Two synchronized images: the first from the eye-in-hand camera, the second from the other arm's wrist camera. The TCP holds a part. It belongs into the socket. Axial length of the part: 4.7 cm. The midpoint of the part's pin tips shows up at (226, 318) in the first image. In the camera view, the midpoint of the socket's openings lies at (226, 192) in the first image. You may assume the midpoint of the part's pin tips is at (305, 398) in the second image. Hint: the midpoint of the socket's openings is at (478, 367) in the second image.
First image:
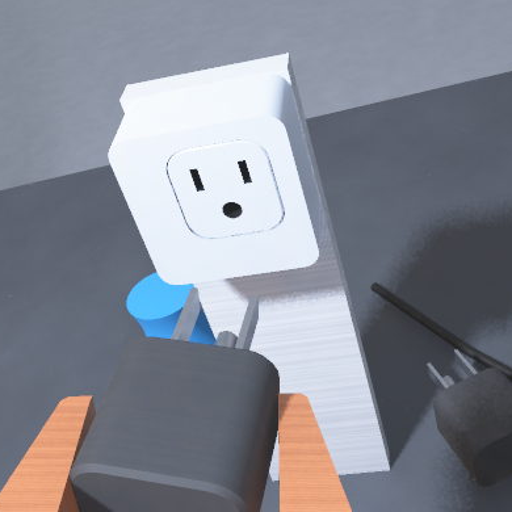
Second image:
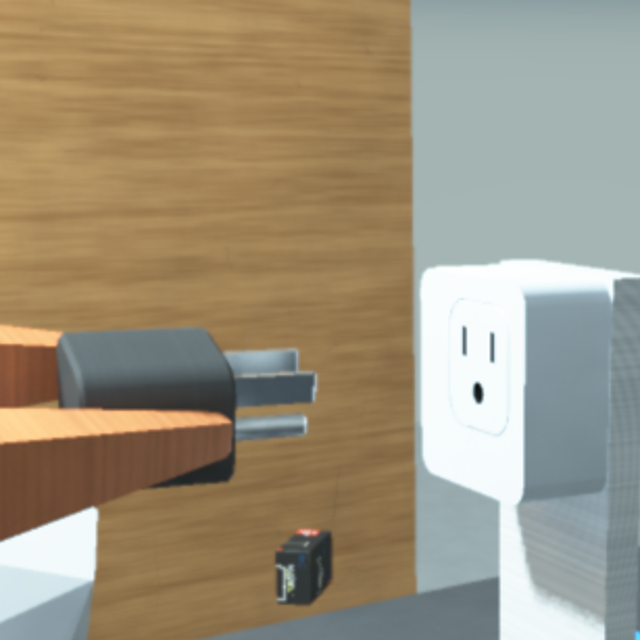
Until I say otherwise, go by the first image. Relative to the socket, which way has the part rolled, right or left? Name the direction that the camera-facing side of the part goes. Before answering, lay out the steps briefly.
Across its tip, its midline runs from (194, 313) to (259, 322)
Matched to the socket, that would run from (196, 319) to (258, 317)
So it's rolled about 13° right
Answer: right

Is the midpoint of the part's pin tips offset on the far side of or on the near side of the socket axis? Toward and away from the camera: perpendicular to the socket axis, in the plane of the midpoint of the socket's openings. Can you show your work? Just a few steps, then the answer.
The first image: tip at (226, 318), socket at (226, 192)
The second image: tip at (305, 398), socket at (478, 367)
Let g be the gap along the axis, d the offset away from the first image's camera, and s the offset to the right in the first image
s ≈ 5.2 mm
In the first image it looks 26.3 mm out along the axis: 0.59 g + 0.81 d - 0.02 s = 26.3
In the second image it looks 36.1 mm out along the axis: 0.87 g + 0.27 d - 0.41 s = 36.1
Solving: g = 43.7 mm, d = 0.8 mm
Answer: far side

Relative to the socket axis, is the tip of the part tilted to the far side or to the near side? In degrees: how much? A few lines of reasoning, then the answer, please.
Tip at (226, 318)
30 mm back along its center line: (187, 436)
If it were straight, that would be at (208, 435)
The difference has a component of 5.5 px to the far side
At about 3.42 px/mm, that's 5.5 / 3.42 = 1.6 mm
Its back end leans asin(1.6 / 30) = 3° that way, so its tip points to the near side
Answer: near side, 3°

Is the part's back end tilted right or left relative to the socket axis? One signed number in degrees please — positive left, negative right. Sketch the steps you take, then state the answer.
Tip at (226, 318)
30 mm back along its center line: (187, 436)
If it were straight, that would be at (208, 435)
The difference has a component of 20.0 px left
At about 5.49 px/mm, that's 20.0 / 5.49 = 3.6 mm
Its back end leans asin(3.6 / 30) = 7° that way, so its tip points right
Answer: 7

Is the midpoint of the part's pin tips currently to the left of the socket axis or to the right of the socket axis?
right

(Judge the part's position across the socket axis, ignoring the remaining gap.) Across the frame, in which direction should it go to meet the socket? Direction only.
left
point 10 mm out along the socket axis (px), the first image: (221, 215)
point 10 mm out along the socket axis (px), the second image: (438, 370)
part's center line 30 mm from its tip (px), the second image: (157, 407)
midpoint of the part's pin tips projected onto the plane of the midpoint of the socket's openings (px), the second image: (488, 382)
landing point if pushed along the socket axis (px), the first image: (245, 198)
